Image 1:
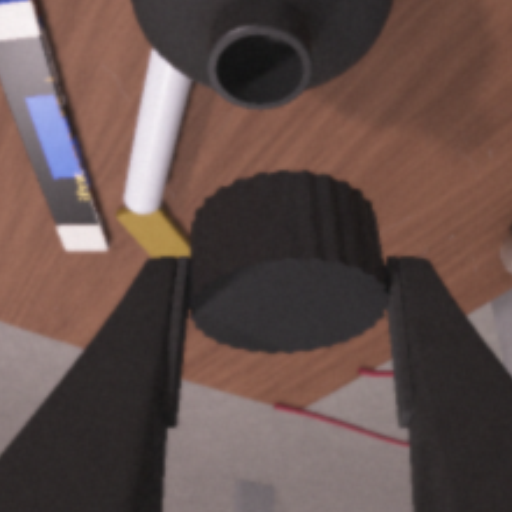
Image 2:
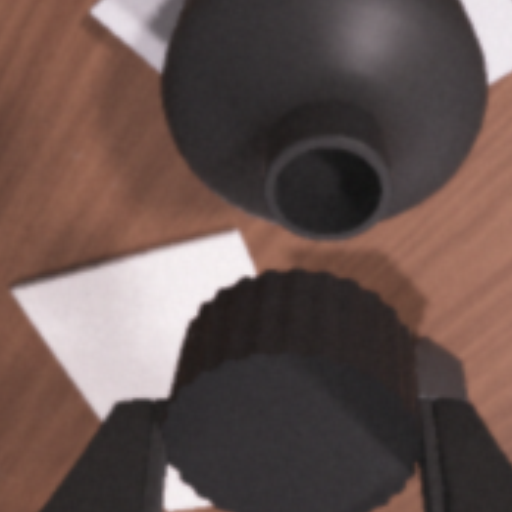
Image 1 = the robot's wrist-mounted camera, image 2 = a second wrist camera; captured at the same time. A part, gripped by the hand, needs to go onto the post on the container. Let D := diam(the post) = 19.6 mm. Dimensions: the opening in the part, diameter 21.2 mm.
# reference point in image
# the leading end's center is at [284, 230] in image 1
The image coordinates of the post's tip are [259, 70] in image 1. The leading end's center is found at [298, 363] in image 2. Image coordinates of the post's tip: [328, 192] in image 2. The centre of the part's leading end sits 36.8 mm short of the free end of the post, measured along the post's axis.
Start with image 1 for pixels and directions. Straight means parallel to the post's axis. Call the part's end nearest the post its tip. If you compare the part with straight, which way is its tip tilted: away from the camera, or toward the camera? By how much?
Toward the camera, 5 degrees
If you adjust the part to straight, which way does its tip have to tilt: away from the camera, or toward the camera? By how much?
Away from the camera, 5 degrees
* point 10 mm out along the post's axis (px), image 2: [329, 232]
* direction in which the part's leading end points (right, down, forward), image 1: [-0.06, -0.86, 0.50]
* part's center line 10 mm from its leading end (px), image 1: [288, 290]
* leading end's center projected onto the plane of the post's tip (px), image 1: [281, 77]
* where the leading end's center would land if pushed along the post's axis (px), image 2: [301, 183]
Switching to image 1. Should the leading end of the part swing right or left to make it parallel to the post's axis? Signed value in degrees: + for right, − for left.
3
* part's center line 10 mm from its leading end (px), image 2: [292, 426]
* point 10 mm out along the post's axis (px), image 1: [258, 104]
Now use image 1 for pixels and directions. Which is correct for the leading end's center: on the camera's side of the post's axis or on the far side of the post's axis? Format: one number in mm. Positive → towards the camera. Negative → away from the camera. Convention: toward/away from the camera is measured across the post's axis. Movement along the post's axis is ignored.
-1.4
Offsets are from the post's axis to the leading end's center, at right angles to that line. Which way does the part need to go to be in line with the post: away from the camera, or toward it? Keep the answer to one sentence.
It needs to go toward the camera.
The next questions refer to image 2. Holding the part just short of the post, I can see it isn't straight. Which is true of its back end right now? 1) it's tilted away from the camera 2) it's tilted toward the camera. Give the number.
2
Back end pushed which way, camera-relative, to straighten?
Away from the camera.
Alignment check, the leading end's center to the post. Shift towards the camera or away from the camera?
away
